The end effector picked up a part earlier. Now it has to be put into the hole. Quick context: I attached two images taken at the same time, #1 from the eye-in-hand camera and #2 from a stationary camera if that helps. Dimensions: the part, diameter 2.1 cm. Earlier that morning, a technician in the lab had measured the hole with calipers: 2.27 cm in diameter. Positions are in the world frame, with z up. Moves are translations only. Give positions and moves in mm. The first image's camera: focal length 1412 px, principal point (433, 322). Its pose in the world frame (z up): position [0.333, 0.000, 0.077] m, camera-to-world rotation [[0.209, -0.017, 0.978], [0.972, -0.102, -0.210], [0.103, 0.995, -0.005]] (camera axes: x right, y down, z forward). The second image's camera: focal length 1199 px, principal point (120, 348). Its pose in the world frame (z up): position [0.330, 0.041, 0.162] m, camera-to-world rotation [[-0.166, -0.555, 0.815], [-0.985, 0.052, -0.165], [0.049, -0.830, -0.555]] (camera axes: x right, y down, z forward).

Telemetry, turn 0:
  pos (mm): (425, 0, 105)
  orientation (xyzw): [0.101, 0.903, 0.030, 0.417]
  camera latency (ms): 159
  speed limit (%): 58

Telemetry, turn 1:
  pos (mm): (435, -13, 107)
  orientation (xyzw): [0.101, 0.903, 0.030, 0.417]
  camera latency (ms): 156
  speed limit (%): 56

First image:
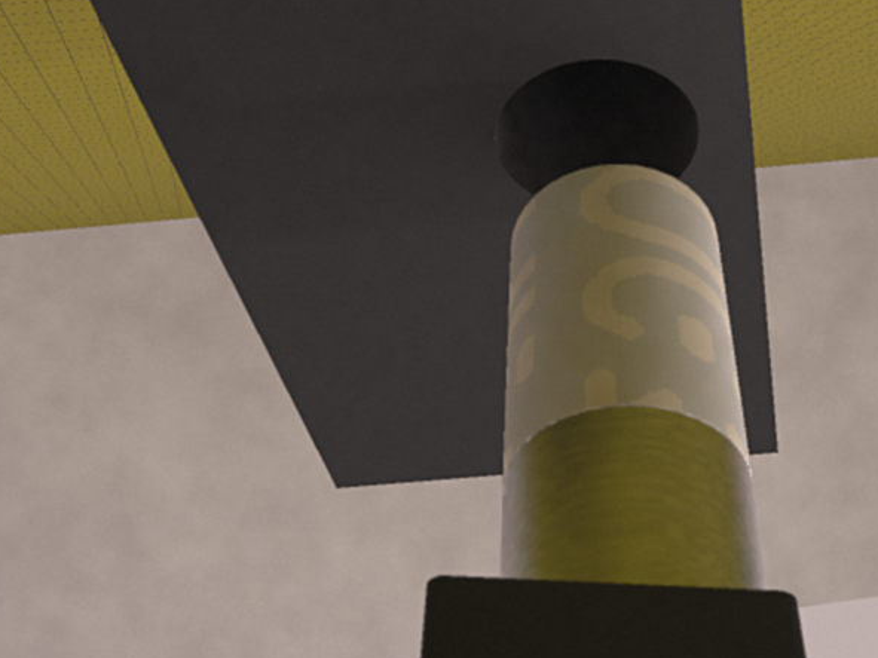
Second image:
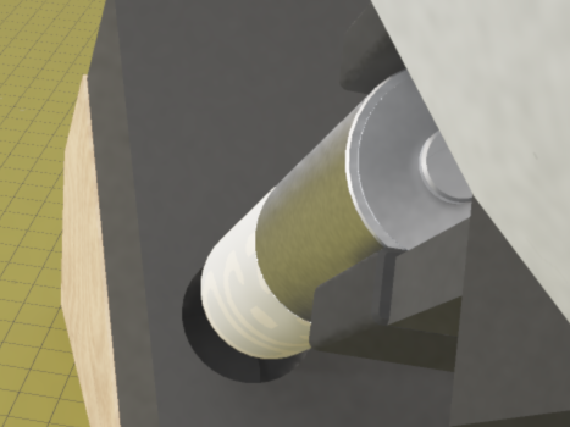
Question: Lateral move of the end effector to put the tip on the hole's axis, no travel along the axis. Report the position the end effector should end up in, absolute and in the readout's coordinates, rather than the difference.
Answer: (436, -15, 108)

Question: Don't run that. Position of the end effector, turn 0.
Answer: (425, 0, 105)

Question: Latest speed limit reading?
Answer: 56%

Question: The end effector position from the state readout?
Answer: (435, -13, 107)
